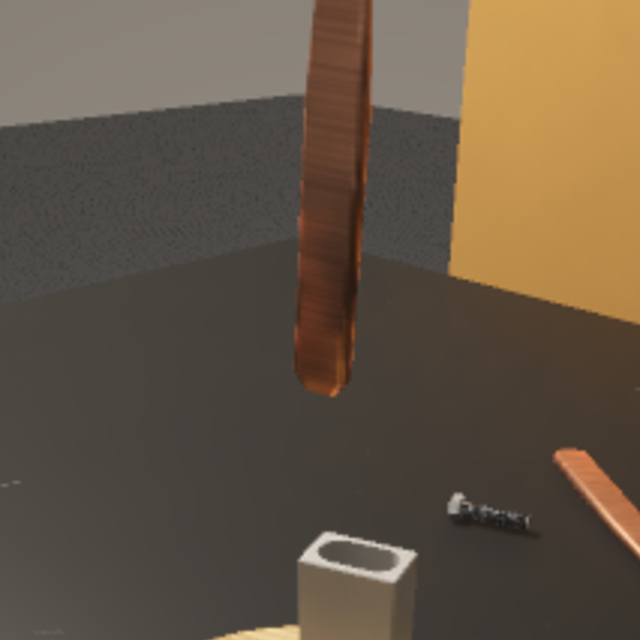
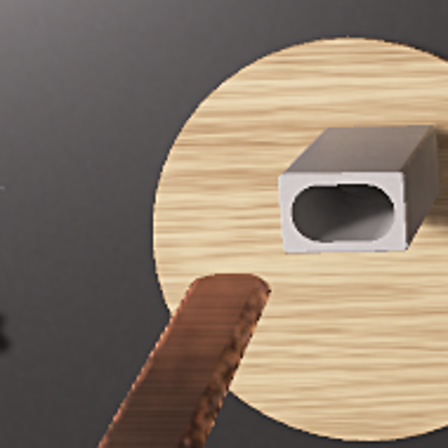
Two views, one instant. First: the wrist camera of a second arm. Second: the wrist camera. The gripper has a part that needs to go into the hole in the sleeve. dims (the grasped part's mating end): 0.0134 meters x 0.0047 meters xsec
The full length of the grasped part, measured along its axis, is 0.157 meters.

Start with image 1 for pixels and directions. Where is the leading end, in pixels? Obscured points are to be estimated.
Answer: (321, 390)

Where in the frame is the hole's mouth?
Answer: (358, 555)

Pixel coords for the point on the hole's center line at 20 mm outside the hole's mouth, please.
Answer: (361, 477)

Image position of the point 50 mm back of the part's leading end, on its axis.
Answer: (334, 152)

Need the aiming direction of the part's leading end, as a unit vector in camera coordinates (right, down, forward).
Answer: [-0.06, 0.80, 0.60]

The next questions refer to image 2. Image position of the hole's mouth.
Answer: (343, 213)

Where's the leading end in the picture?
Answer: (234, 281)

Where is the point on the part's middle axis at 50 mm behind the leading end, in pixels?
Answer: (164, 421)

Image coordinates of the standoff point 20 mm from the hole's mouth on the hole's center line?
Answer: (319, 244)

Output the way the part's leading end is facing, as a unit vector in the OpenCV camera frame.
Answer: [-0.01, -0.25, 0.97]

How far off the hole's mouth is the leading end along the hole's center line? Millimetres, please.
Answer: 39 mm

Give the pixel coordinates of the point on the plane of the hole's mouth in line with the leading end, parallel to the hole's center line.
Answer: (290, 216)

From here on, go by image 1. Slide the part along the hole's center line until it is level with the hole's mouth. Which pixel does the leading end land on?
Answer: (318, 547)

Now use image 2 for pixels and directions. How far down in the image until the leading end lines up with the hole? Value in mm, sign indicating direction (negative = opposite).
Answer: -1

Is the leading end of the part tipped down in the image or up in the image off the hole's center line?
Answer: up

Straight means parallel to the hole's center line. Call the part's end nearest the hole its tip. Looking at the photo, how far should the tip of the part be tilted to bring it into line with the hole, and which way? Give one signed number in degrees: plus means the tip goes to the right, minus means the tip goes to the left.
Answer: 4°

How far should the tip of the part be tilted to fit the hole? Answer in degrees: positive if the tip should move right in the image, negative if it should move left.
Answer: +4°

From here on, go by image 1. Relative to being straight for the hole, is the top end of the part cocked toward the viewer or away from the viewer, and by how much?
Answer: Toward the viewer, 6°

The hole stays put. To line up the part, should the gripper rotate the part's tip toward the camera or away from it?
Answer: Rotate the tip 6° toward the camera.
